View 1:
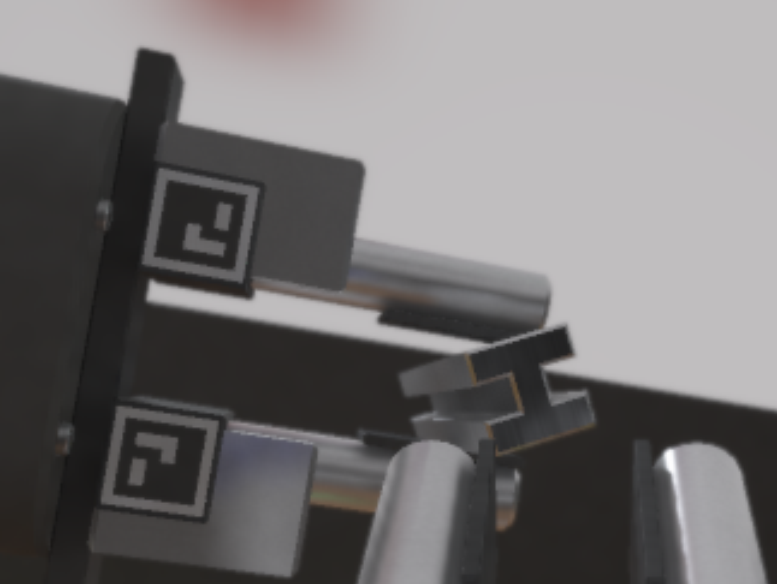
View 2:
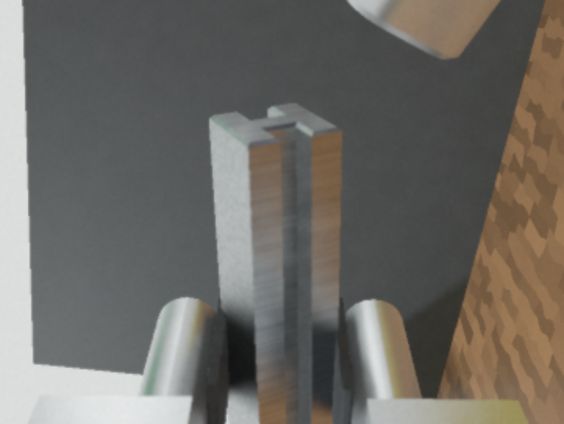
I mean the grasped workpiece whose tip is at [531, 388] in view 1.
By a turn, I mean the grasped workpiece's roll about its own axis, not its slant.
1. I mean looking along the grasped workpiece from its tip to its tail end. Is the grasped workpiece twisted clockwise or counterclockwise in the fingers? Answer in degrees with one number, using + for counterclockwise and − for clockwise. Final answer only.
26

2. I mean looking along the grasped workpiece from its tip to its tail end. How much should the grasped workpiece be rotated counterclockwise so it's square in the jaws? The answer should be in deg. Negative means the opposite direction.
-26
